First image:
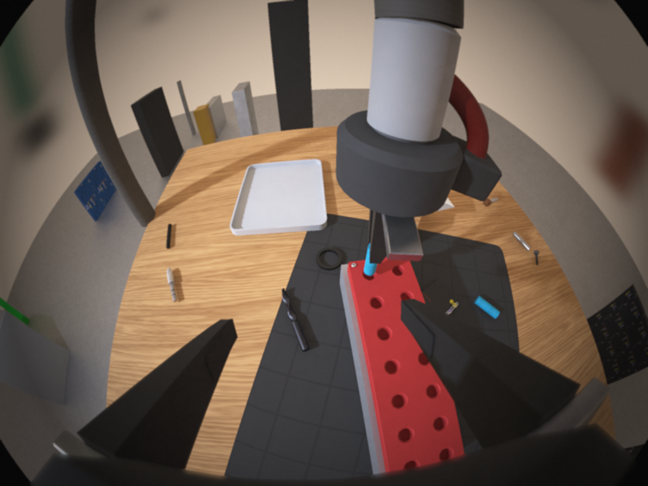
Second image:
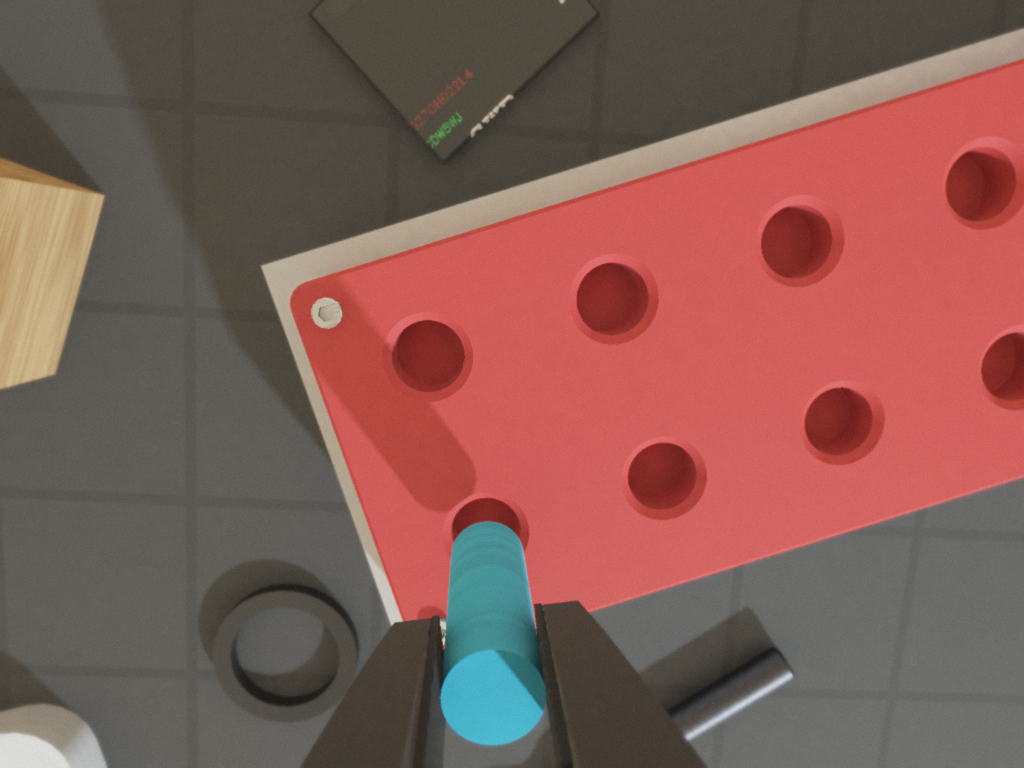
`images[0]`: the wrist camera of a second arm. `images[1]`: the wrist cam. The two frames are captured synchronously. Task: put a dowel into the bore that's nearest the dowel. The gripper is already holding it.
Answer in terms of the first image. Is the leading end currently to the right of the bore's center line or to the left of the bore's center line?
left
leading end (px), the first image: [369, 270]
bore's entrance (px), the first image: [369, 274]
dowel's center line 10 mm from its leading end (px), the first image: [370, 264]
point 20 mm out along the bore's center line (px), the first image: [372, 263]
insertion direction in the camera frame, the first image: [0.02, 0.62, 0.78]
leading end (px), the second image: [487, 555]
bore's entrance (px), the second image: [486, 534]
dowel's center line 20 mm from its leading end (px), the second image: [490, 619]
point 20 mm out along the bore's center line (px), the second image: [488, 586]
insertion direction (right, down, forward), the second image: [-0.05, -0.16, 0.99]
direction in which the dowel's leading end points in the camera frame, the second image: [-0.05, -0.19, 0.98]
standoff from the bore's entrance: 7.0 mm
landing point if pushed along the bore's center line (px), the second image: [486, 539]
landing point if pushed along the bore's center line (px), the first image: [368, 274]
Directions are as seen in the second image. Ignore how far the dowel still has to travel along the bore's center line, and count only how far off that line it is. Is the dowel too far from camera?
Yes
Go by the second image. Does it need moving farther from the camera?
No.
